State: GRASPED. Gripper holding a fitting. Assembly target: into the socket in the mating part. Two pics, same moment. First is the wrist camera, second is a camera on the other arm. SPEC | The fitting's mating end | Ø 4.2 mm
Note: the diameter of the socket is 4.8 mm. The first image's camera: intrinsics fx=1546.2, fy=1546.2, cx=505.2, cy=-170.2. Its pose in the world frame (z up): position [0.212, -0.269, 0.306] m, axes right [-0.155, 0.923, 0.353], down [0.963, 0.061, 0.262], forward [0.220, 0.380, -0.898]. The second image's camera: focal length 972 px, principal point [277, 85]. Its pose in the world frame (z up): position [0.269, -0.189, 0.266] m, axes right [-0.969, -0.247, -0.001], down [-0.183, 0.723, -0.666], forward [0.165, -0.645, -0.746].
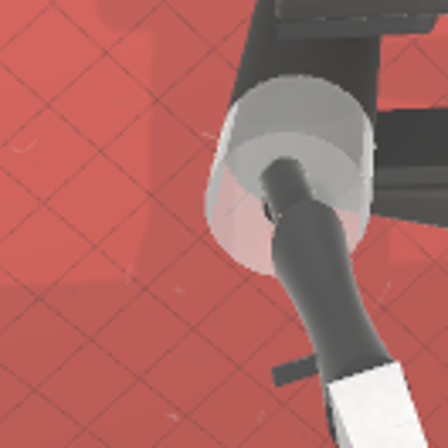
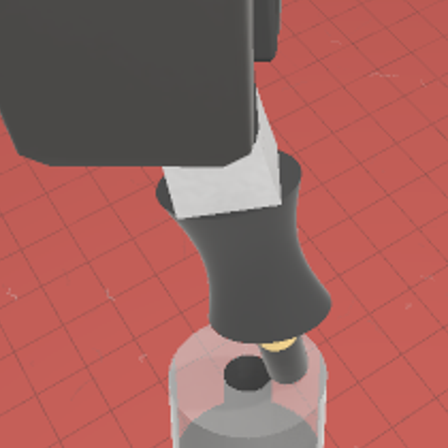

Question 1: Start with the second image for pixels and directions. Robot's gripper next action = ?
Swing the fitting's tail end 9.7 deg right and 16.9 deg to the far side, pivoting on its tip. Move the fitting 4.0 mm left. Then guide it straight in.
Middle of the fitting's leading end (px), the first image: [281, 175]
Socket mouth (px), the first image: [287, 206]
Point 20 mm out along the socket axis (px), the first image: [267, 331]
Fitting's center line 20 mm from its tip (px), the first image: [335, 318]
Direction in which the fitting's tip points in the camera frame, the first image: [-0.35, -0.41, 0.84]
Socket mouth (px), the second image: [247, 372]
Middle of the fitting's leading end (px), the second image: [287, 365]
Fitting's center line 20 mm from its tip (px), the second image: [252, 256]
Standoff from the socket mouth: 1.1 mm
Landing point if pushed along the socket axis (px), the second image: [287, 373]
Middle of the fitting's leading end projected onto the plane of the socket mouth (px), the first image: [282, 169]
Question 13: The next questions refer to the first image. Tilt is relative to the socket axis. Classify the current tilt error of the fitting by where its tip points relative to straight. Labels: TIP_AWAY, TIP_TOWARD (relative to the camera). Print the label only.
TIP_TOWARD
